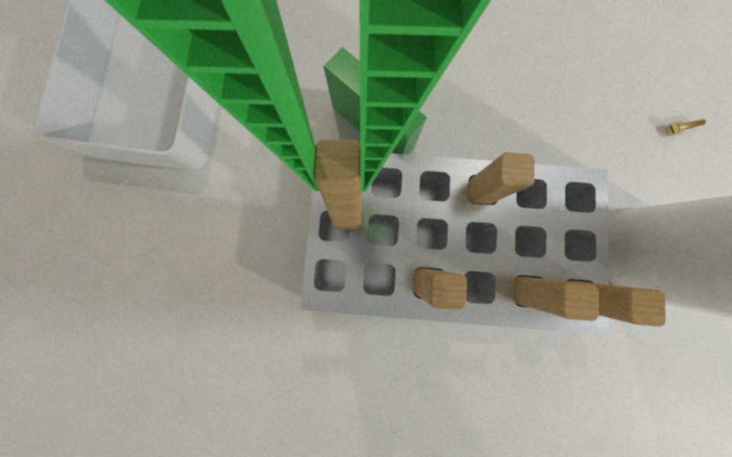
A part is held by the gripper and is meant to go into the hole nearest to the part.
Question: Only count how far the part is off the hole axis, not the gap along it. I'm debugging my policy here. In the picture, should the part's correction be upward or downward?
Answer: Downward

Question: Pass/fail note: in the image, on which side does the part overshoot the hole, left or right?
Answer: Right

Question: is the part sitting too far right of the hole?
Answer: yes

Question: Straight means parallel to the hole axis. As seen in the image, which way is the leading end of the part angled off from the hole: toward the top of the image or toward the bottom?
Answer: bottom

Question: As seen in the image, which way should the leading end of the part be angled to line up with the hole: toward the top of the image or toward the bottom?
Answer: top

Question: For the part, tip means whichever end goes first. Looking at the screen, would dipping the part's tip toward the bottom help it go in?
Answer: No

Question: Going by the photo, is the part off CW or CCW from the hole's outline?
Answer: It's off 4° CCW.

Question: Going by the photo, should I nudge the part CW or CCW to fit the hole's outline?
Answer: Nudge it 4° CW.

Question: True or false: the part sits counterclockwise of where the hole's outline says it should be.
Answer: True.
